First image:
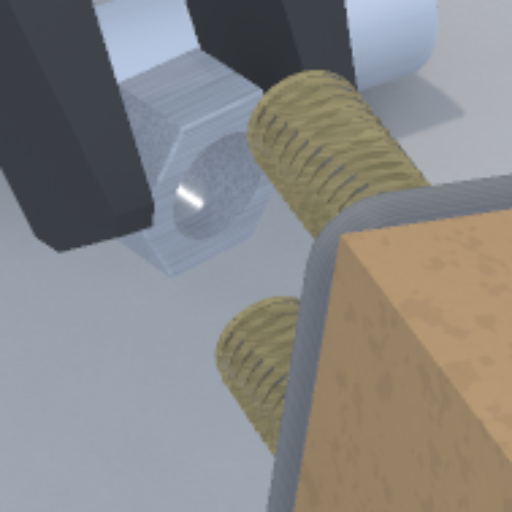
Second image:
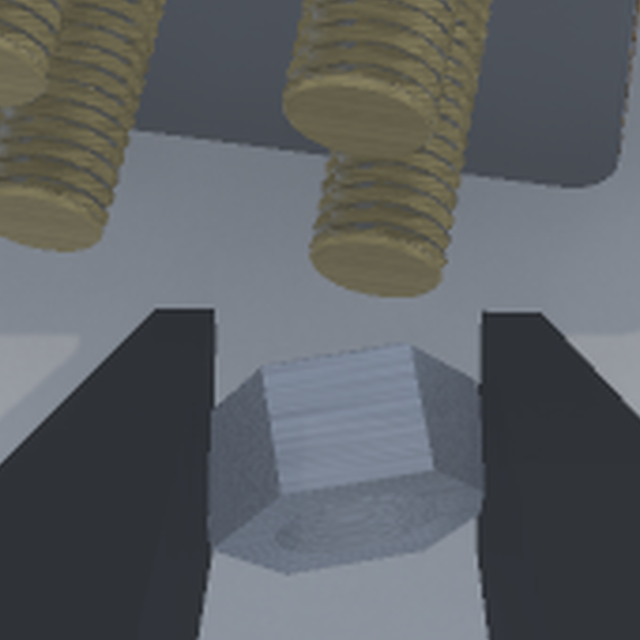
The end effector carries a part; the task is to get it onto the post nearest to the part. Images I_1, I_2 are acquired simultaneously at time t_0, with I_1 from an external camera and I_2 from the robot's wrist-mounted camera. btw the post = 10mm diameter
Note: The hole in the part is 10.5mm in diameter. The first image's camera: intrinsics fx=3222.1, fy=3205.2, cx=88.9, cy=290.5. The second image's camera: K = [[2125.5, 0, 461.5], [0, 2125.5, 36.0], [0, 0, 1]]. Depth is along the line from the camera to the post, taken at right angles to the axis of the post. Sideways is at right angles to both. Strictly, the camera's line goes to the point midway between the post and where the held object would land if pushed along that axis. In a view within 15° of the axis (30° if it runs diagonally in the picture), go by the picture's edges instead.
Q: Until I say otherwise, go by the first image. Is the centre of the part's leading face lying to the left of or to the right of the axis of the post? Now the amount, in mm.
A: Right, 4.2 mm
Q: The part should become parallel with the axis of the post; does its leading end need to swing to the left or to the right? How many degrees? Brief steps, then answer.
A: Leading end at (218, 186)
10 mm back along its center line: (141, 133)
If it were straight, that would be at (174, 124)
The difference has a component of 32.4 px to the left
At about 11.38 px/mm, that's 32.4 / 11.38 = 2.8 mm
Its rear end leans asin(2.8 / 10) = 16° that way, so its leading end points to the right
Answer: Left, 16 degrees
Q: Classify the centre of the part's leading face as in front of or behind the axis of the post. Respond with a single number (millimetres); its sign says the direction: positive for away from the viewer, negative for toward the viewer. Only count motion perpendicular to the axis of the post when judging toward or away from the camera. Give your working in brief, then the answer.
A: The first image: leading end at (218, 186), post at (266, 340)
The second image: leading end at (335, 398), post at (375, 270)
Let g be the gap along the axis, d the offset away from the first image's camera, and s the offset to the right in the first image
s ≈ 4.2 mm
In the first image it looks 13.3 mm out along the axis: 0.7 g - 0.71 d + 0.01 s = 13.3
In the second image it looks 8.6 mm out along the axis: 0.92 g + 0.35 d - 0.18 s = 8.6
Solving: g = 12.6 mm, d = -6.3 mm
Answer: -6.3
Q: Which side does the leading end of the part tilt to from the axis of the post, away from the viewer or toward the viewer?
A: Away
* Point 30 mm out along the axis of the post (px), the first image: (134, 150)
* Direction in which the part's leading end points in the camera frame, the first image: [0.65, 0.48, -0.58]
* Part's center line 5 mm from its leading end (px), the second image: (348, 472)
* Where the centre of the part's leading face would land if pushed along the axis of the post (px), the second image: (369, 225)
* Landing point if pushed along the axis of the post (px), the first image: (277, 268)
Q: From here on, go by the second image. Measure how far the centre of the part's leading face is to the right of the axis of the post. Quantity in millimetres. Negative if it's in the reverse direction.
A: -1.0
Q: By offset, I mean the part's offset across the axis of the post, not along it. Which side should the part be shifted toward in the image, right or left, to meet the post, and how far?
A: Right, 1.0 mm
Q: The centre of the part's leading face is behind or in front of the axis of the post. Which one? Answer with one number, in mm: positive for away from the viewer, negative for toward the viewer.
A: -7.4
